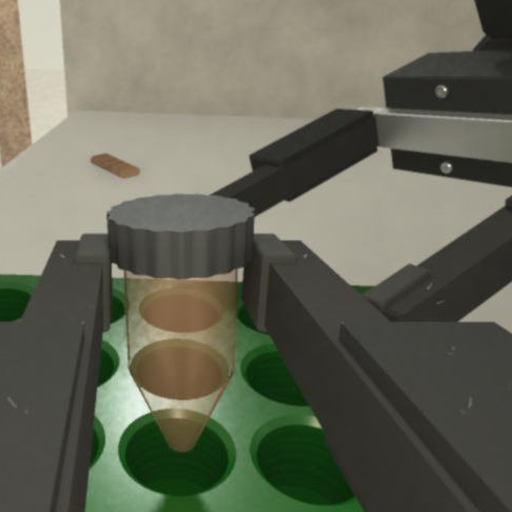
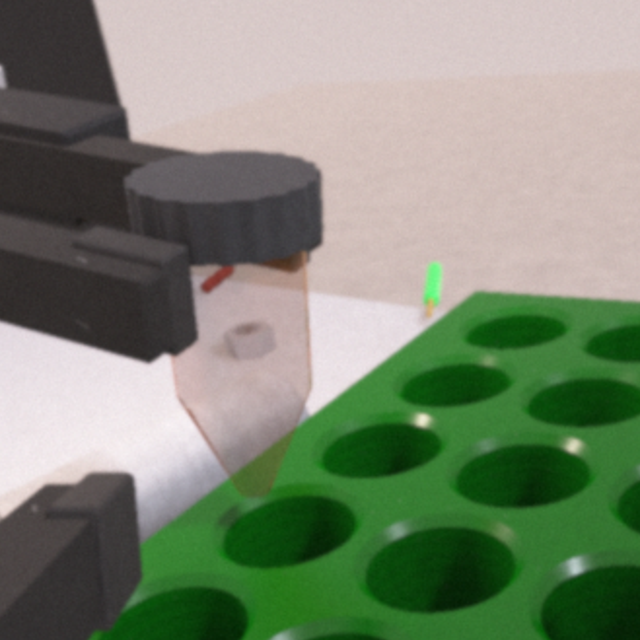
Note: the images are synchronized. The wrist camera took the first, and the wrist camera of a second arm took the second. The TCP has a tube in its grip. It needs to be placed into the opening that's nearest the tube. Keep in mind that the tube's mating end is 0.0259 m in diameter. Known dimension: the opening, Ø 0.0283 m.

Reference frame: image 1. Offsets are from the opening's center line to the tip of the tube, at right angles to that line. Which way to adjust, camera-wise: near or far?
Far.

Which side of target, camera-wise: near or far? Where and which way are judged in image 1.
Near.

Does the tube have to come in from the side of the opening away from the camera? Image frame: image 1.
No

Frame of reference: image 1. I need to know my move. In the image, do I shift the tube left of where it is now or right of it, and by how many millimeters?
Left of it, 1.2 mm

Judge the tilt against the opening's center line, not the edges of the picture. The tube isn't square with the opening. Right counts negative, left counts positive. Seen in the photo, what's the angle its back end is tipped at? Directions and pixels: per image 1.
2°

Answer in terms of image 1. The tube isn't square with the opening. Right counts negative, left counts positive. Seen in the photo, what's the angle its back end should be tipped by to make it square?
-2°

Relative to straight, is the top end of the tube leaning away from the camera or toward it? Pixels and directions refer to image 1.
It leans 8 degrees away from the camera.
